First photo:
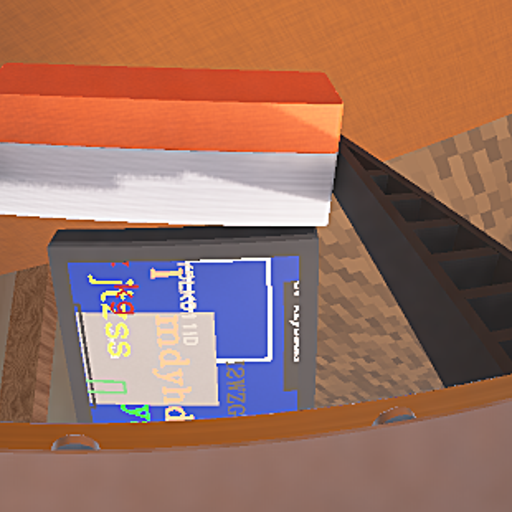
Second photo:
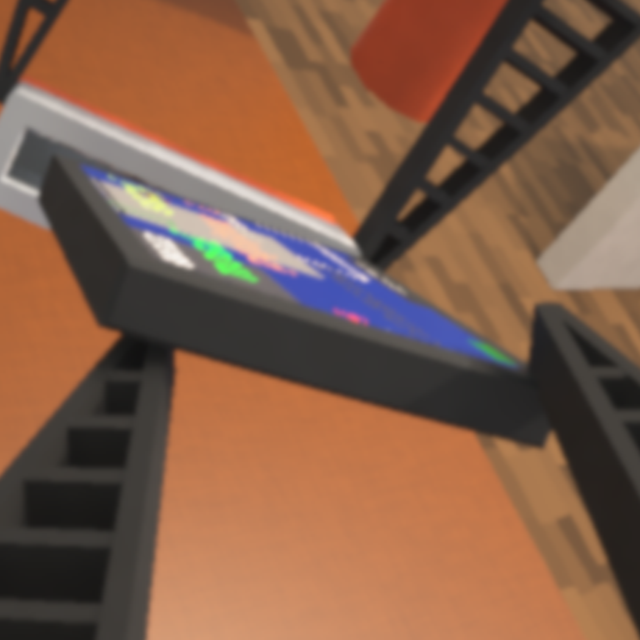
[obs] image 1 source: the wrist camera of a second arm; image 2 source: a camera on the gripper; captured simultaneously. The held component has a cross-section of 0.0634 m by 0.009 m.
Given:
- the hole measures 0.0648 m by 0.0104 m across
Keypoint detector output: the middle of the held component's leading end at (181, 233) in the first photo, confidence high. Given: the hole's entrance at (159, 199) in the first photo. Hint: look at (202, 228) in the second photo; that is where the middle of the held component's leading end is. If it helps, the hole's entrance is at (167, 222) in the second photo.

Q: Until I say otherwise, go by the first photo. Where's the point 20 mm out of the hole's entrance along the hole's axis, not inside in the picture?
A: (157, 269)

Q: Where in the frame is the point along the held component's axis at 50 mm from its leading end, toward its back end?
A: (193, 396)

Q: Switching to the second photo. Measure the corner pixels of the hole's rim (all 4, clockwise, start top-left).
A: (26, 129), (325, 264), (302, 310), (4, 178)

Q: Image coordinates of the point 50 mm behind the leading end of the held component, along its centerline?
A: (277, 296)

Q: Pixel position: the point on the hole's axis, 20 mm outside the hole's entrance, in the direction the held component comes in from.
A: (173, 249)

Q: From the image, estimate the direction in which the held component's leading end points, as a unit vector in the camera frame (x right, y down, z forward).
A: [-0.29, -0.13, 0.95]

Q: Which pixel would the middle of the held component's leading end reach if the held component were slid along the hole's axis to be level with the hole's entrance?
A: (199, 219)

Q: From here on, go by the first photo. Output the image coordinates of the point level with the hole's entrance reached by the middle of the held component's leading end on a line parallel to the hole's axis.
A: (182, 206)

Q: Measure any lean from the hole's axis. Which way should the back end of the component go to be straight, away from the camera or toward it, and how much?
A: Away from the camera, 5 degrees.

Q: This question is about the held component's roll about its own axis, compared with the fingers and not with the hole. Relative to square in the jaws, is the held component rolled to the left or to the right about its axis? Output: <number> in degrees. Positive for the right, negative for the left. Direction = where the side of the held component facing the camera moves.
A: 21

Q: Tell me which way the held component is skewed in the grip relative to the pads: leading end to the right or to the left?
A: left

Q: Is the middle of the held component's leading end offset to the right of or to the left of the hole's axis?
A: right

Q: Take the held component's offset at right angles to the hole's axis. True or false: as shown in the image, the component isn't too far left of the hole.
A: True

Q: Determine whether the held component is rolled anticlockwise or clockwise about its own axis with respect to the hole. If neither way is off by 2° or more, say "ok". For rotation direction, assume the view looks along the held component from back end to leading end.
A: anticlockwise

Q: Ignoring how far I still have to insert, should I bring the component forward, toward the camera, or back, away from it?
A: I should bring it back.

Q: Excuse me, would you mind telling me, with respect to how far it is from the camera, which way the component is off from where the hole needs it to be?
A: Too near the camera

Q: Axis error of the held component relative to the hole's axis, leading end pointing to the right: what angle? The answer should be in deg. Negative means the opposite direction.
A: -7
